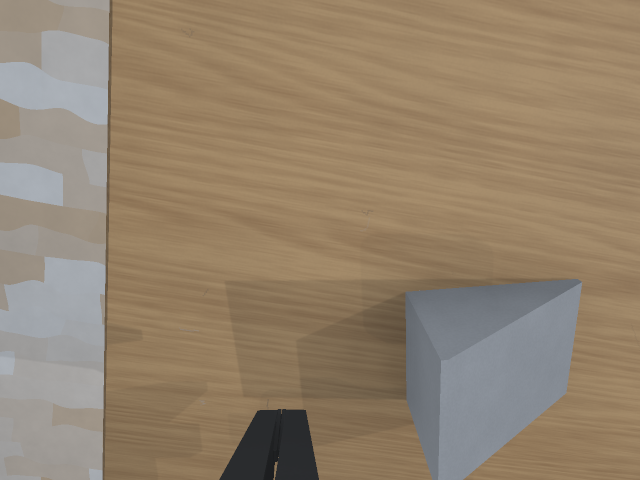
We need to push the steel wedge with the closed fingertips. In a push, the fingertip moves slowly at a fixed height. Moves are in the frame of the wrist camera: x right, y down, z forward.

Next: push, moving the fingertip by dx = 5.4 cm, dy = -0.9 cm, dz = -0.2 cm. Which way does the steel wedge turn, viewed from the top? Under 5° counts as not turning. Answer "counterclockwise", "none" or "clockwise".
clockwise
